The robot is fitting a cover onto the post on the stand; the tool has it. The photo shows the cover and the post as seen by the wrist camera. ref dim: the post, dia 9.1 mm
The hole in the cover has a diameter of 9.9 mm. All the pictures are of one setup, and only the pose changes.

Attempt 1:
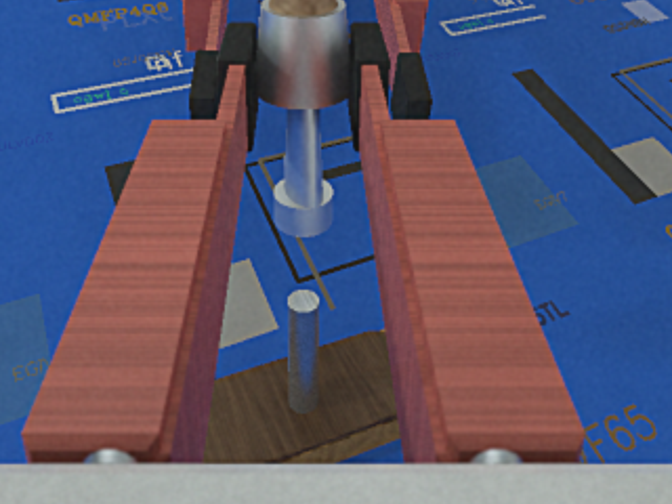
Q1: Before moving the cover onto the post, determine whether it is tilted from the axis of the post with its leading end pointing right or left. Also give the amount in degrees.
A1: 0 deg

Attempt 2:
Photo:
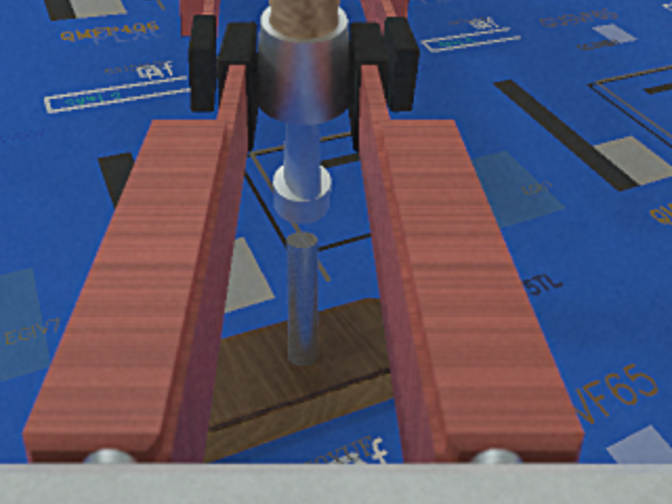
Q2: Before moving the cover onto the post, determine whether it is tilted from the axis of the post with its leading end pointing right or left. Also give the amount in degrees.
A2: left, 1 deg

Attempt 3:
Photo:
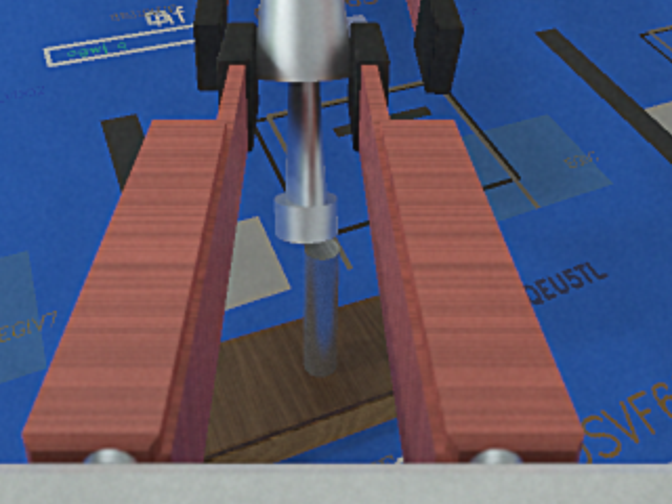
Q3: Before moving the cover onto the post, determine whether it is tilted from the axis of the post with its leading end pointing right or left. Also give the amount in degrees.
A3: right, 1 deg
